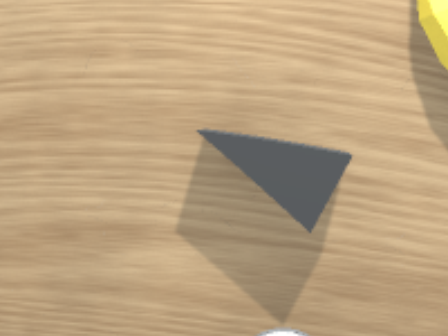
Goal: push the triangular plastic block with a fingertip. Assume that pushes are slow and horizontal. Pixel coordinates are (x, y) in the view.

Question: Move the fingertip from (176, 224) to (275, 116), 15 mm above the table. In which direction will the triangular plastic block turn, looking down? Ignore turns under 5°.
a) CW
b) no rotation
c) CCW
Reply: a
